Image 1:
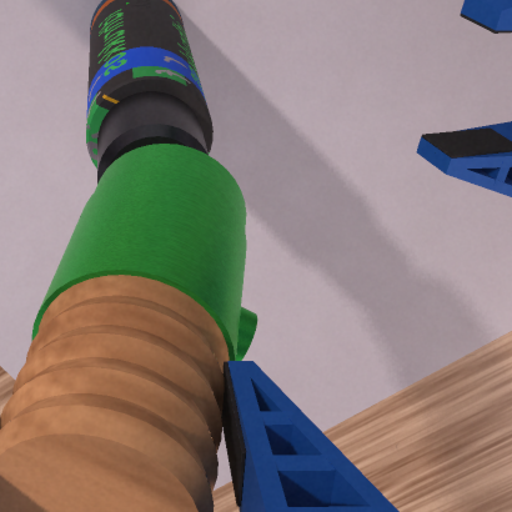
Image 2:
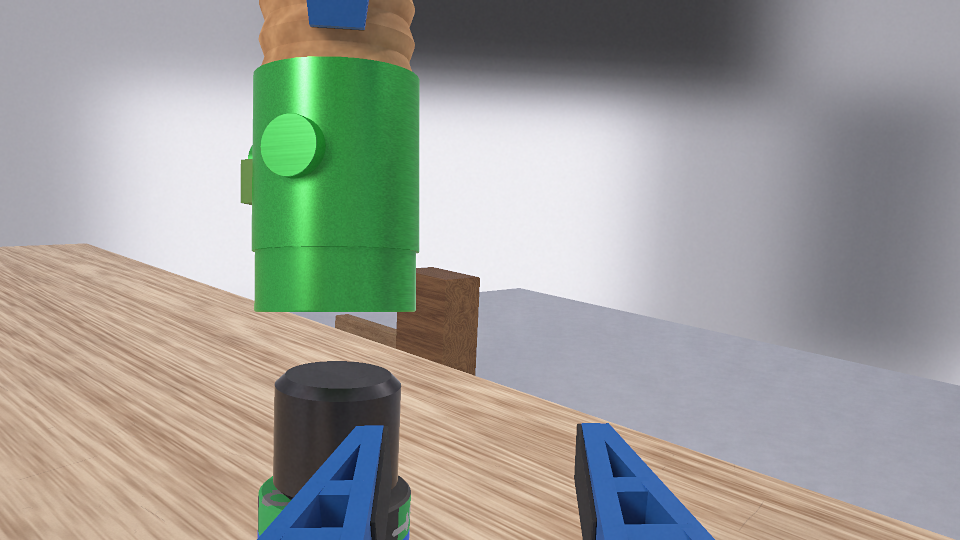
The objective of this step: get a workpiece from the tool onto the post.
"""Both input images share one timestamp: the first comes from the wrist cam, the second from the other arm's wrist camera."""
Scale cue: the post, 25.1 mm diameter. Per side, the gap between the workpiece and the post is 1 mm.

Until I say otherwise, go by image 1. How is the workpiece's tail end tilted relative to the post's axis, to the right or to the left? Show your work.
Leading end at [168, 212]
50 mm back along its center line: [127, 372]
If it were straight, that would be at [191, 367]
The difference has a component of 64.5 px to the left
At about 6.55 px/mm, that's 64.5 / 6.55 = 9.8 mm
Its tail end leans asin(9.8 / 50) = 11° that way, so its leading end points to the right
Answer: Left
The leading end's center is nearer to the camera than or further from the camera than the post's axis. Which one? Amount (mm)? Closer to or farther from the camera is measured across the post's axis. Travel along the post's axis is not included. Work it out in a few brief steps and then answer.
Image 1: leading end at [168, 212], post at [155, 181]
Image 2: leading end at [336, 312], post at [338, 374]
Let g be the gap along the axis, d the offset away from image 1's camera, and s the offset to the right in image 1
s ≈ 2.0 mm
In image 1 it looks 6.7 mm out along the axis: 0.44 g + 0.9 d - 0.01 s = 6.7
In image 2 it looks 12.1 mm out along the axis: 0.97 g - 0.02 d - 0.26 s = 12.1
Solving: g = 13.0 mm, d = 1.1 mm
Answer: 1.1 mm further
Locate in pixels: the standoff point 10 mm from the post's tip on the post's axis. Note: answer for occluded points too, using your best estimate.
[157, 202]
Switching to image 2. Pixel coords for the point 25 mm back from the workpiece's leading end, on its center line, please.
[336, 185]
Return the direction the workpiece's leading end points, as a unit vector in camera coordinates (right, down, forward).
[0.00, 1.00, -0.05]
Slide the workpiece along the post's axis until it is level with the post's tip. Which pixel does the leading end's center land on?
[334, 376]
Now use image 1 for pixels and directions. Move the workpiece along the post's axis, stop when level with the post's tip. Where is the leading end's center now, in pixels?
[164, 184]
